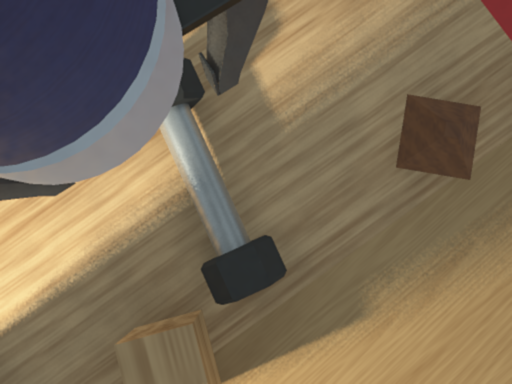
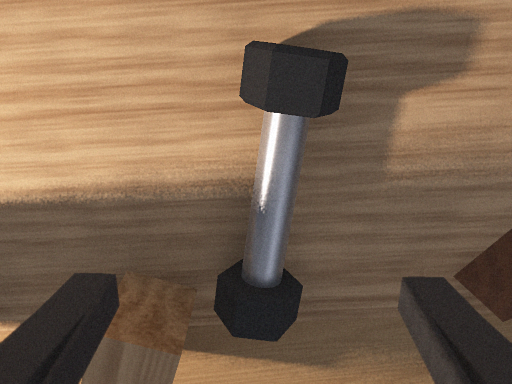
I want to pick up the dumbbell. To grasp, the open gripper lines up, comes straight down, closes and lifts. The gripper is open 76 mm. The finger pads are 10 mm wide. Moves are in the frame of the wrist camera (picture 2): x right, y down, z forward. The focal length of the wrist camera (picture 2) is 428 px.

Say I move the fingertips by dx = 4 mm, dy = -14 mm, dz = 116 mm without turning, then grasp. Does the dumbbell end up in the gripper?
No.

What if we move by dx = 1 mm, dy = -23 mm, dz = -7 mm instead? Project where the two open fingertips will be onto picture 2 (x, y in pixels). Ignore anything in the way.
(112, 204) and (411, 207)

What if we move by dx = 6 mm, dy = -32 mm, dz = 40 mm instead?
(169, 177) and (379, 179)

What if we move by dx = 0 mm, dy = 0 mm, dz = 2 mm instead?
(120, 288) and (397, 291)

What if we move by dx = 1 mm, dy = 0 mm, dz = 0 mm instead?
(121, 289) and (402, 292)

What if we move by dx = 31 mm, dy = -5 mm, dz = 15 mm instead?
(236, 260) and (486, 263)
